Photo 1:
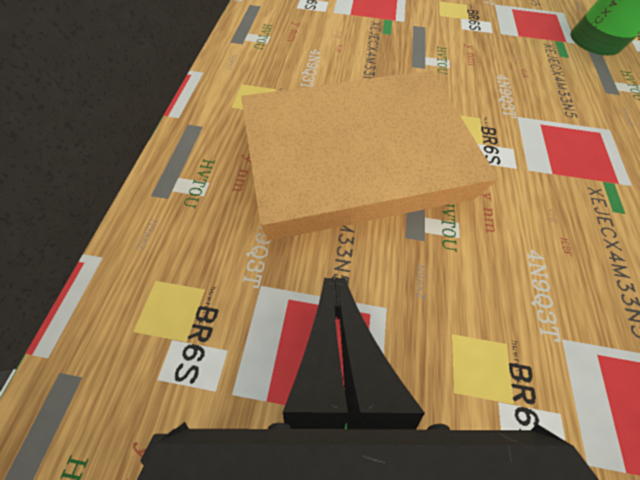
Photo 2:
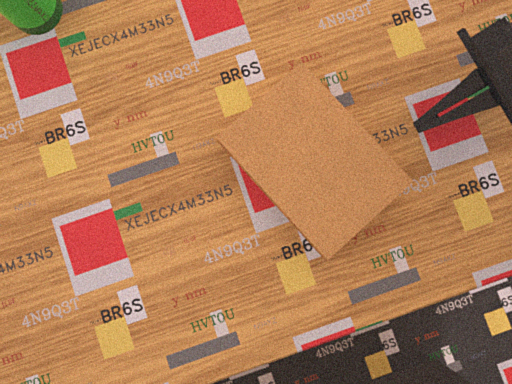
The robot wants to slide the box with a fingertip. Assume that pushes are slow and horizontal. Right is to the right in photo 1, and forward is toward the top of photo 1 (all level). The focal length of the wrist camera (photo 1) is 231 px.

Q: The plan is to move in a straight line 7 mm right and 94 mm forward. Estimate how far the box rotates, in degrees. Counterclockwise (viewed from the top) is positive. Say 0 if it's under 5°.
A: -16
